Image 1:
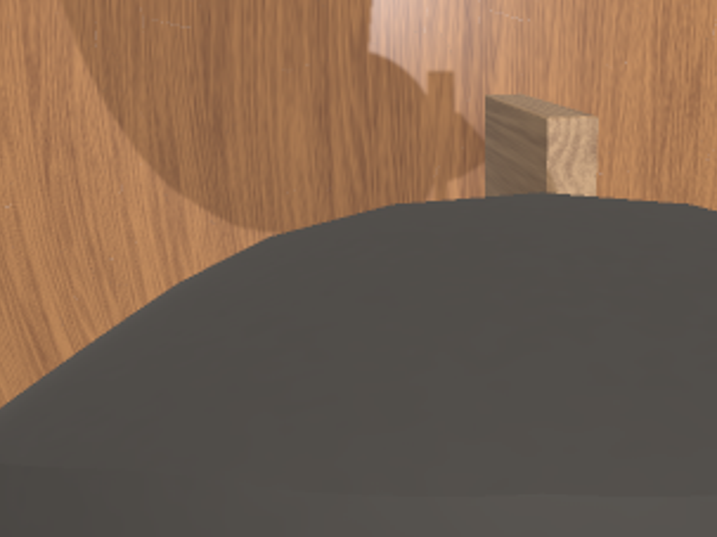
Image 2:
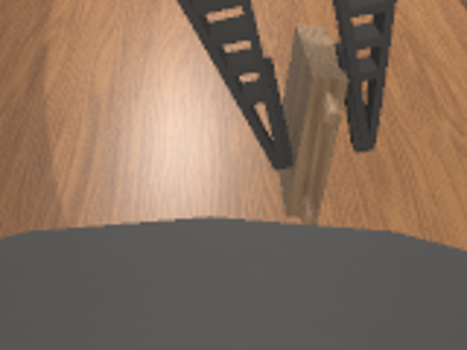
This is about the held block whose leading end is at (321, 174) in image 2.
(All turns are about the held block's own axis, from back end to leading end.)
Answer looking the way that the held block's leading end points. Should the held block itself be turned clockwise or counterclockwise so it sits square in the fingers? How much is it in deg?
clockwise, 19°
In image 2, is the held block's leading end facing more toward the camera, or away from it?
toward
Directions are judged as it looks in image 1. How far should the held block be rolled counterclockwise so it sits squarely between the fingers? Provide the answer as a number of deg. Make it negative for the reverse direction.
-19
